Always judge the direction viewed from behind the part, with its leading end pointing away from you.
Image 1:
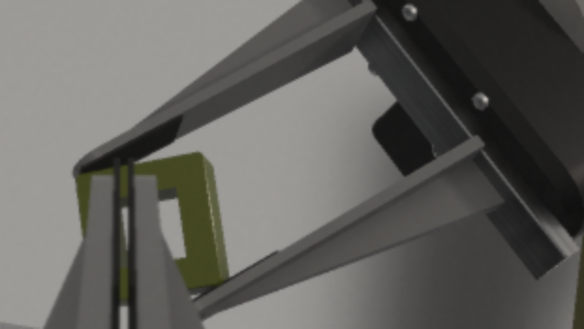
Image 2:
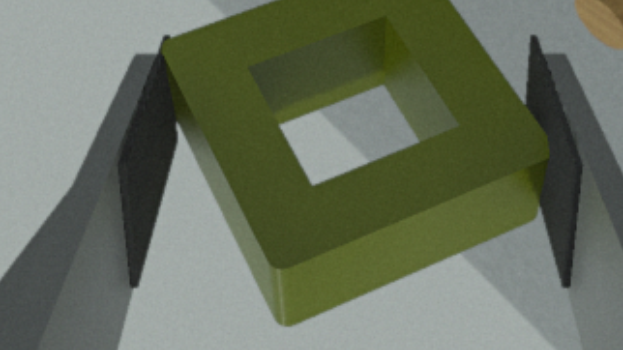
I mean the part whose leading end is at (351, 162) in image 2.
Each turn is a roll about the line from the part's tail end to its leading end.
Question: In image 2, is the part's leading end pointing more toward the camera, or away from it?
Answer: away

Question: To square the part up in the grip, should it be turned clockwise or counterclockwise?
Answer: clockwise
